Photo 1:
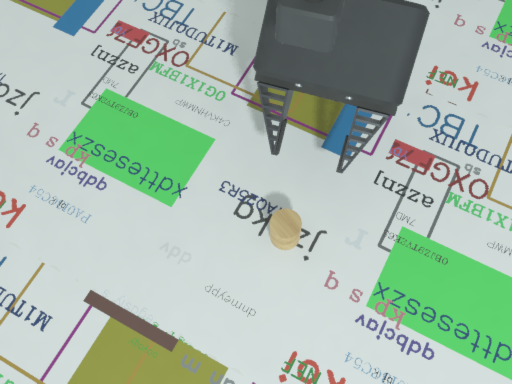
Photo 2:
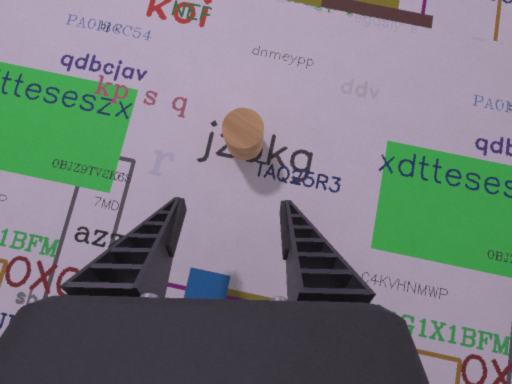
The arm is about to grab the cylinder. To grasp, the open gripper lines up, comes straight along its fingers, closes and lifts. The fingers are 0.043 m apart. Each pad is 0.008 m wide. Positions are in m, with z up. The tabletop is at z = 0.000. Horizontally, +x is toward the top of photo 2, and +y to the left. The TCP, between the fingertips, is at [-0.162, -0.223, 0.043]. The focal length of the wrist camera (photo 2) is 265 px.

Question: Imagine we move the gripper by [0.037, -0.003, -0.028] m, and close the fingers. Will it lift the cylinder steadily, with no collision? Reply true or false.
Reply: true

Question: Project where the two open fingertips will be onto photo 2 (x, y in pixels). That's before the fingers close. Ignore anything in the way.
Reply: [204, 143] and [279, 145]

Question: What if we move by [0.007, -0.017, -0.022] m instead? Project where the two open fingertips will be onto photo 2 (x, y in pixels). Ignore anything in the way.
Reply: [228, 194] and [308, 196]

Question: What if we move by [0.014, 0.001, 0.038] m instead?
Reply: [152, 152] and [286, 155]

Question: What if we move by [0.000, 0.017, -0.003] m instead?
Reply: [150, 203] and [242, 206]

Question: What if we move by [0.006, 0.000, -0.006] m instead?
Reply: [189, 192] and [278, 195]
